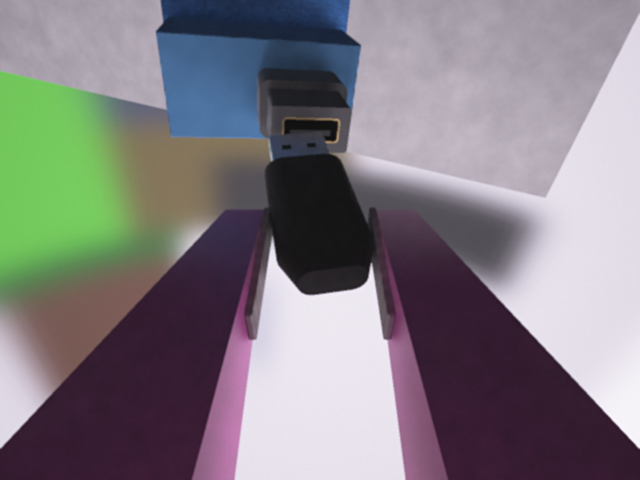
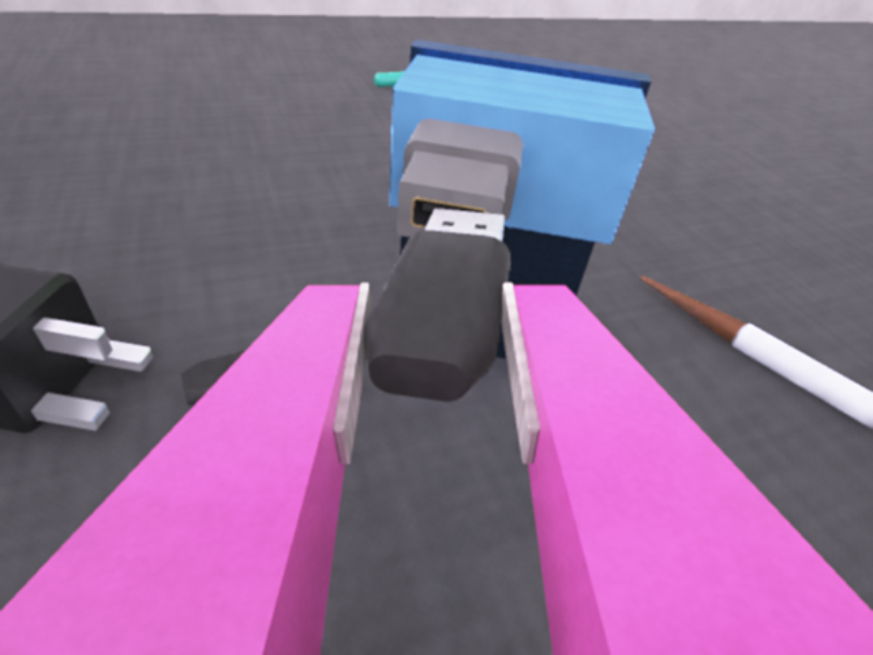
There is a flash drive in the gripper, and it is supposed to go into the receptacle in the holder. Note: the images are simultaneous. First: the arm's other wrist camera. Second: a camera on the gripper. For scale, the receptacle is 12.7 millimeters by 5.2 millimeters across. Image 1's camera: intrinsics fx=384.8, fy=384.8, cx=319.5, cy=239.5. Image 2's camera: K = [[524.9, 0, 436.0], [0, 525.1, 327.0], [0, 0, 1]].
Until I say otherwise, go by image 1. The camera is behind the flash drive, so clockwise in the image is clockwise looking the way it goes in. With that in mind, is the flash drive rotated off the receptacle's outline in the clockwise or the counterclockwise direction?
It's rotated off in the counterclockwise direction.
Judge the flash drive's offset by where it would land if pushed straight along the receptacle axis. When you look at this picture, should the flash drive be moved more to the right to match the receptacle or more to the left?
right
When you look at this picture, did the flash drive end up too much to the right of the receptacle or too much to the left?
left
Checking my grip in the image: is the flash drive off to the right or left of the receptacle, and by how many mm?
Left, 4 mm
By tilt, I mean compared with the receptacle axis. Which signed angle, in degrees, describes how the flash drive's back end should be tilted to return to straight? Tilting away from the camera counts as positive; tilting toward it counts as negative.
-6°
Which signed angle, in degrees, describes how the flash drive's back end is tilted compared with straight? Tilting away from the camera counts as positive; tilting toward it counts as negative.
+6°
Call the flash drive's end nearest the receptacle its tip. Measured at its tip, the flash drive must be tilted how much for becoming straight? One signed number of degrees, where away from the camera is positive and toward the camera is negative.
+6°
